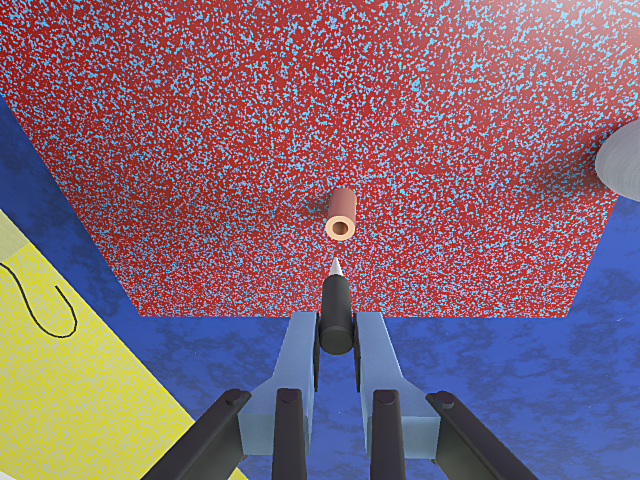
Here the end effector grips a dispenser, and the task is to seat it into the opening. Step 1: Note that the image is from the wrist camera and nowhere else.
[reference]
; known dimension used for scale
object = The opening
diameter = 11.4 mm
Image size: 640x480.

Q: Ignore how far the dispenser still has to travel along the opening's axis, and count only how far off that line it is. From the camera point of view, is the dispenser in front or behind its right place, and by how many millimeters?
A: In front, 4.8 mm

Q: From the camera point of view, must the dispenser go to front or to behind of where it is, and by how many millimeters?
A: To behind, 4.8 mm

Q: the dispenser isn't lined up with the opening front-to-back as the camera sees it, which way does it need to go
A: back, away from the camera

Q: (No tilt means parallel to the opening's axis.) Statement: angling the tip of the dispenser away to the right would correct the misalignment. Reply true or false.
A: true

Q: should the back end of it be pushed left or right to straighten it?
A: left

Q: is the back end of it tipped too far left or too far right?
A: right

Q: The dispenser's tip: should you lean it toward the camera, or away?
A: toward

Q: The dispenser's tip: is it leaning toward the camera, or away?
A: away
